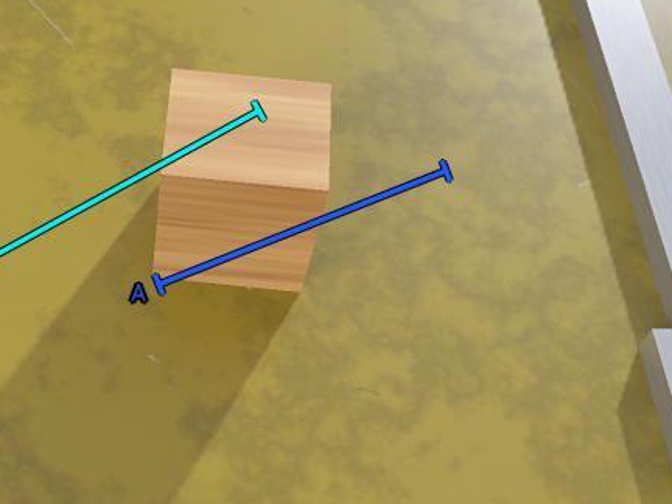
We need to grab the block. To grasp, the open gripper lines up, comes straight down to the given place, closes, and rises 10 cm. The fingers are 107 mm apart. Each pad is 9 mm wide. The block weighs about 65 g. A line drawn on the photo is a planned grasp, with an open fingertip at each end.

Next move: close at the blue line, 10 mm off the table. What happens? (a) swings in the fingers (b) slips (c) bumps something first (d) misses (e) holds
b
